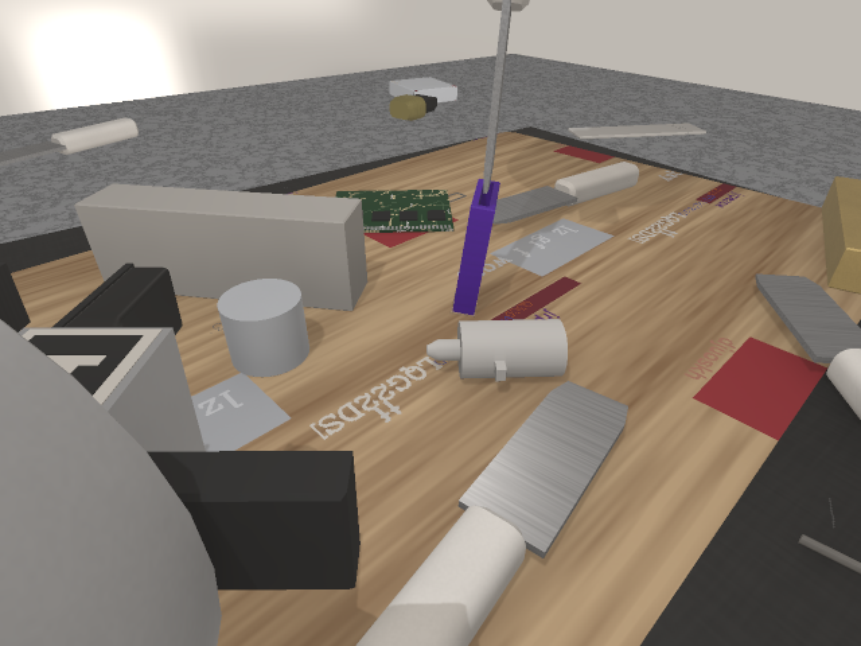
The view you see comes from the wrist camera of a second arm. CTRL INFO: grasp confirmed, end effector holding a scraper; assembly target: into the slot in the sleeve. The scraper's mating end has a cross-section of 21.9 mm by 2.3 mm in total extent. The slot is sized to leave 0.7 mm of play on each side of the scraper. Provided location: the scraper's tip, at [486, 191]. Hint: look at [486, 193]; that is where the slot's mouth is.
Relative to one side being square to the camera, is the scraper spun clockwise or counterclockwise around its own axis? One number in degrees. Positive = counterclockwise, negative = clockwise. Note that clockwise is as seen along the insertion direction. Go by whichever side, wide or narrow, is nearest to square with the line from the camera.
-2
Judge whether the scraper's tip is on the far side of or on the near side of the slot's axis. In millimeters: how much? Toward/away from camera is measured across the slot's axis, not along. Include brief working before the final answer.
Tip at [486, 191], slot at [486, 193]
Gap along the axis ≈ 3.1 mm
Pushed straight in, it lands at [484, 199]
Its miss has a component of 6.5 px to the near side
Scale that way ≈ 1.07 px/mm
Offset = 6.5 / 1.07 = 6.1 mm
Final answer: Near side, 6.1 mm
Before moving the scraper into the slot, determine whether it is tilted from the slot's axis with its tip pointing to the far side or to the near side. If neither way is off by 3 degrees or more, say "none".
Near side
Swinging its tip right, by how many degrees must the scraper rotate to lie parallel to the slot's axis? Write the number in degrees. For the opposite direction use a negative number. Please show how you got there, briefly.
Tip at [486, 191]
50 mm back along its center line: [505, 25]
If it were straight, that would be at [517, 24]
The difference has a component of 12.6 px left
At about 3.36 px/mm, that's 12.6 / 3.36 = 3.8 mm
Its tail end leans asin(3.8 / 50) = 4° that way, so its tip points right
Final answer: -4
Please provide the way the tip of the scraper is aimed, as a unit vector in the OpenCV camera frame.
[-0.08, 0.94, 0.32]
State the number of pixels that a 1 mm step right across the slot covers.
2.8
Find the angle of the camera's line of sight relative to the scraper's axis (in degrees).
85 degrees
